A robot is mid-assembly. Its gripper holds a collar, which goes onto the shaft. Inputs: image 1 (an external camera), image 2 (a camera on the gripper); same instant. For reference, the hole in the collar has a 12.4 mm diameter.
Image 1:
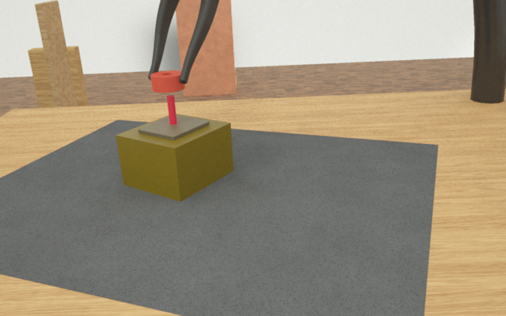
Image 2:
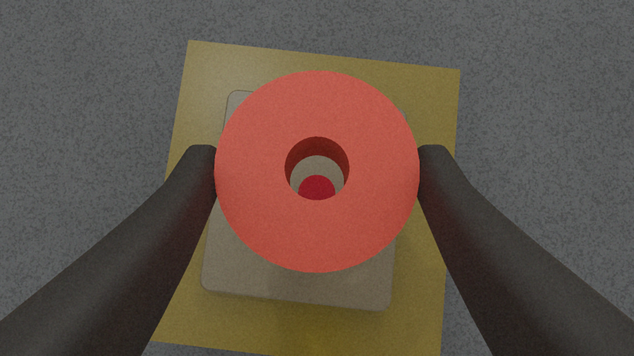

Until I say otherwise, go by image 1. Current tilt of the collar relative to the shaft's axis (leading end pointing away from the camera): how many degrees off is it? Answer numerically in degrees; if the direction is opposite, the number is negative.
0
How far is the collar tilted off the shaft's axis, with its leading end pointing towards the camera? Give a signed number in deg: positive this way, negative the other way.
0
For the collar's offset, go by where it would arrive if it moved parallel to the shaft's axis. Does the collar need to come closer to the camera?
No.
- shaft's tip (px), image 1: [170, 95]
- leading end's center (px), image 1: [168, 88]
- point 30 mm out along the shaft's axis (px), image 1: [167, 71]
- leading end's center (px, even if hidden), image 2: [317, 181]
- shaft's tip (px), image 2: [316, 193]
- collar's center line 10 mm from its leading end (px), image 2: [316, 174]
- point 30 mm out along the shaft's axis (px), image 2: [316, 172]
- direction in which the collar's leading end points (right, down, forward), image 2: [0.00, 0.16, 0.99]
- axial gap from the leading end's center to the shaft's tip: 8.9 mm
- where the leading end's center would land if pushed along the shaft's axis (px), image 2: [317, 187]
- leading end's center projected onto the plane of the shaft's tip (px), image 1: [169, 96]
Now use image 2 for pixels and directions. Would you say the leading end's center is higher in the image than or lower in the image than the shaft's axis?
higher
